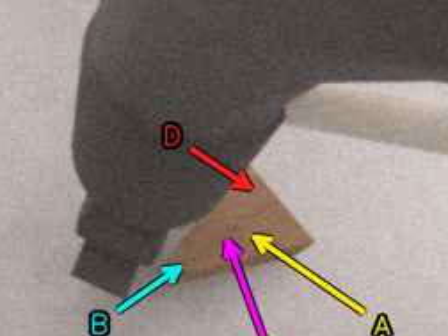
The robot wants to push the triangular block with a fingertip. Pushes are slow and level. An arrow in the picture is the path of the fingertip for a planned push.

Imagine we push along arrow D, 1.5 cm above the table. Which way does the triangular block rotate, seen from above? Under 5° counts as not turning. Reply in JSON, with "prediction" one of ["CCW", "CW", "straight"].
{"prediction": "CW"}
